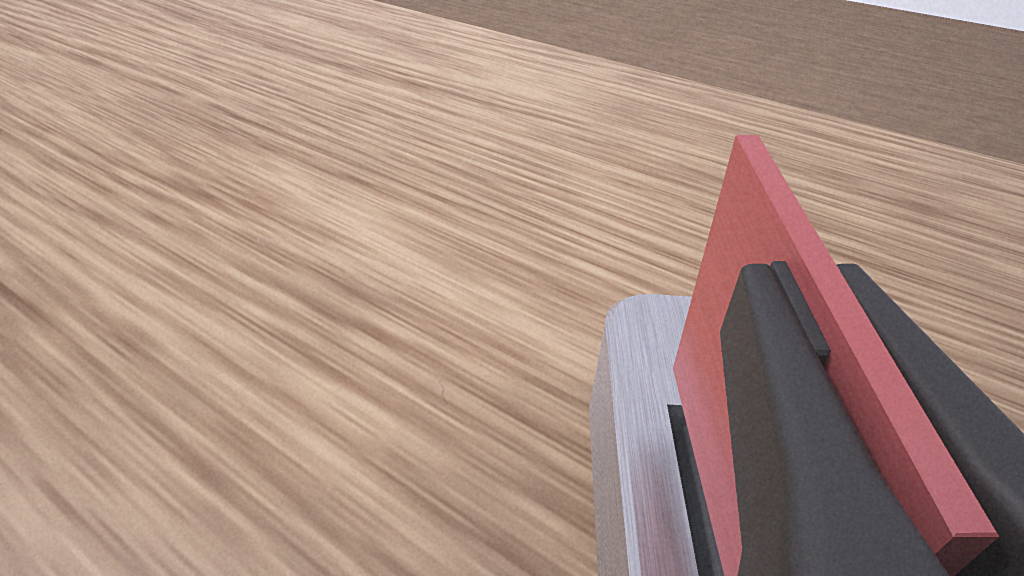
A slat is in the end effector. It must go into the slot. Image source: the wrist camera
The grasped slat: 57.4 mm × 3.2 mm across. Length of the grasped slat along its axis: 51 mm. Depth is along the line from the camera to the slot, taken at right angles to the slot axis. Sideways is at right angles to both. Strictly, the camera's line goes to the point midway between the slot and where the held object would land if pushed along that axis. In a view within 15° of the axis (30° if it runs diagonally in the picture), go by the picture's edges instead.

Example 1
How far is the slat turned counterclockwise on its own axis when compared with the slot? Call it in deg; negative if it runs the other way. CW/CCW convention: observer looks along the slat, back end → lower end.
3
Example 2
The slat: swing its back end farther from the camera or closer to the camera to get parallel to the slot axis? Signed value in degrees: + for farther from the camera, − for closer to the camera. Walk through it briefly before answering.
If it were straight, the slat would be seen about 37° from end-on
It's seen about 32° from end-on
Its back end leans 37 - 32 = 5° closer to the camera, so its lower end points farther from the camera
Answer: 5
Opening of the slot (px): [705, 538]
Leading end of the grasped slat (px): [717, 507]
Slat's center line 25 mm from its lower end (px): [758, 414]
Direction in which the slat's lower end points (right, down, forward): [0.00, 0.74, 0.68]
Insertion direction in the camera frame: [-0.04, 0.78, 0.62]
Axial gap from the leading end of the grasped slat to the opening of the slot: 9.3 mm
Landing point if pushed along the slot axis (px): [703, 537]
